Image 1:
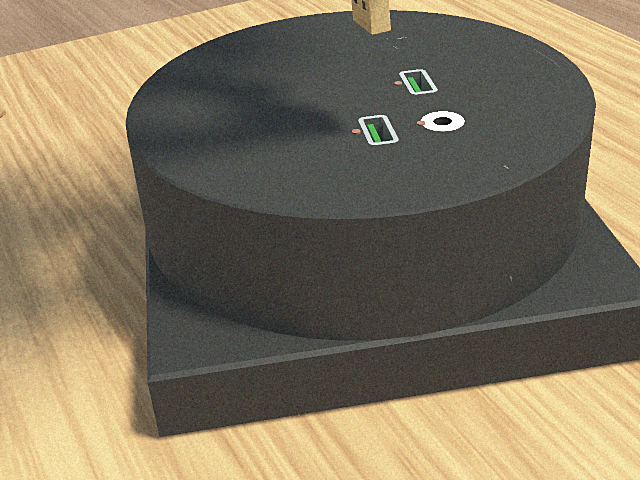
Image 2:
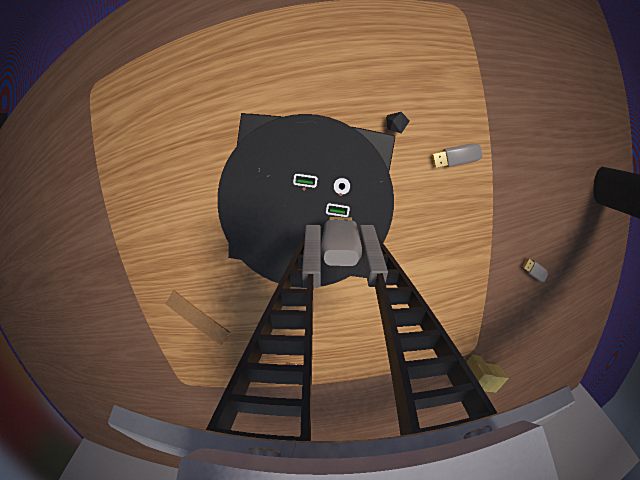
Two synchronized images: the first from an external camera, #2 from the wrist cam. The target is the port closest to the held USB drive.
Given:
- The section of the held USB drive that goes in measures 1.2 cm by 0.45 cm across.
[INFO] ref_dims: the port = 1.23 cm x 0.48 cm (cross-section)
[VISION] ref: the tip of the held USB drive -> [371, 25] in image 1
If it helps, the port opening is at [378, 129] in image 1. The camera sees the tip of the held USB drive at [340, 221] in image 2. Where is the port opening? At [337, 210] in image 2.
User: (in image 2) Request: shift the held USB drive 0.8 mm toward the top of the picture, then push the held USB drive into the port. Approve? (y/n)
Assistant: No. Tilt the held USB drive's rear end 4.0 degrees right and 2.3 degrees toward the top of the picture, pivoting on its tip. Roll it 8.8 degrees clockwise, as seen from its rear end. Then make that move, and slide it straight in.
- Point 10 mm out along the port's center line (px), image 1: [377, 90]
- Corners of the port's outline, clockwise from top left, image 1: [362, 119], [382, 116], [394, 140], [373, 143]
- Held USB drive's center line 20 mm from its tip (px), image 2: [340, 232]
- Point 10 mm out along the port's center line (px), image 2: [338, 213]
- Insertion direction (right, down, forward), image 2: [0.00, -0.31, 0.95]
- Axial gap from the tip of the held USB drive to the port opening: 25.5 mm
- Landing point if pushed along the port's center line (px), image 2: [337, 211]
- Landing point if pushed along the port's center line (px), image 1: [374, 130]
